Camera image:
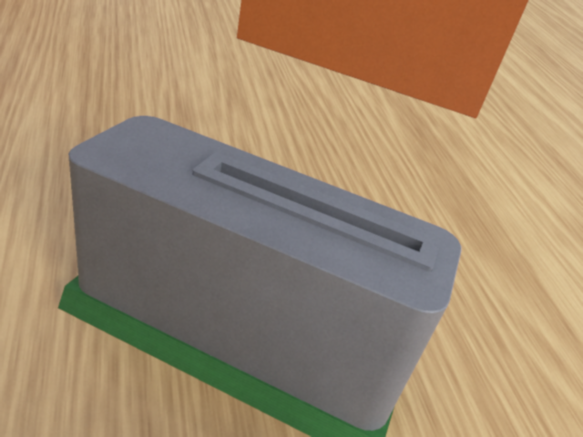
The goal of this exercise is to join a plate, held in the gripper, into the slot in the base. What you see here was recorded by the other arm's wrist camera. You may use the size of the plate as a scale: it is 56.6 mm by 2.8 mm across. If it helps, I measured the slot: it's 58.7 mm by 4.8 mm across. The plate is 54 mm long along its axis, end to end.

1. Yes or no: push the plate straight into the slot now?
Yes. It's lined up and straight, so push it straight in.
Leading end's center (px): [351, 75]
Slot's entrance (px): [314, 204]
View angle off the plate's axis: 71.3°
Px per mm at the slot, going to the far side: 2.1
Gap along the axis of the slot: 35.7 mm
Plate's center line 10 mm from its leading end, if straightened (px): [363, 29]
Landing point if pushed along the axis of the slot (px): [316, 205]
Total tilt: 0.1°
